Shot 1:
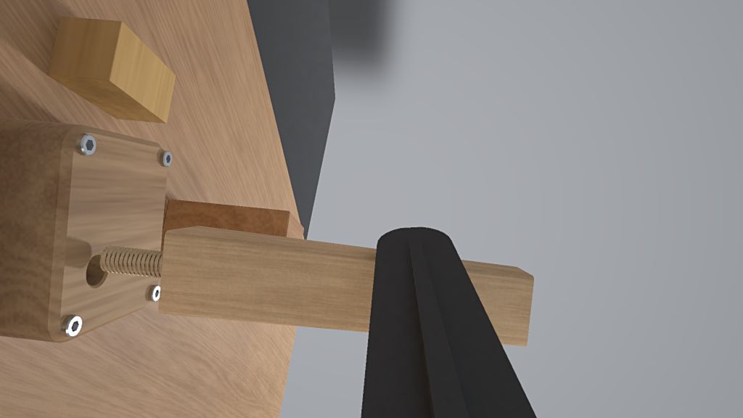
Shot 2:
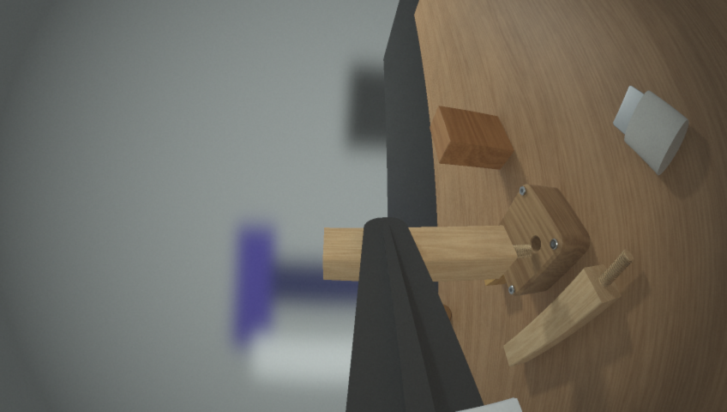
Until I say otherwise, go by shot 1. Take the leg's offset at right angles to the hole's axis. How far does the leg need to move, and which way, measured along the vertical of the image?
3.7 mm toward the bottom
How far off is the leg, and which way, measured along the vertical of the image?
3.7 mm toward the top
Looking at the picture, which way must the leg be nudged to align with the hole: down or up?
Down
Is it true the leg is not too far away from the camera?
Yes
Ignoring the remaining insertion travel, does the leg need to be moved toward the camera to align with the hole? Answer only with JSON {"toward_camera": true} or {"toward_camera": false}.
{"toward_camera": false}
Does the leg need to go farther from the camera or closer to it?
Farther from the camera, by 2.6 mm.
